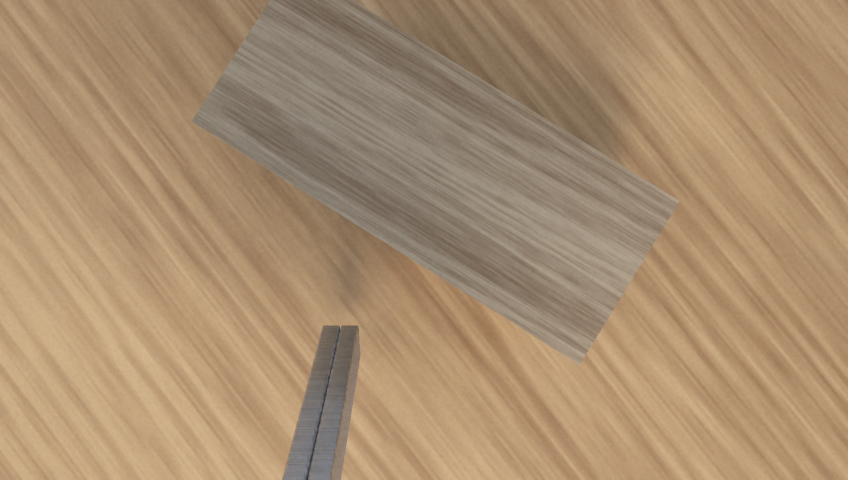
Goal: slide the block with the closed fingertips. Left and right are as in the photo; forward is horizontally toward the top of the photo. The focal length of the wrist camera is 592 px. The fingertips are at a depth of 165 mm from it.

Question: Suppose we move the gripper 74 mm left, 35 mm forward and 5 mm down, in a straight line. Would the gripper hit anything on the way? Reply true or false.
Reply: false
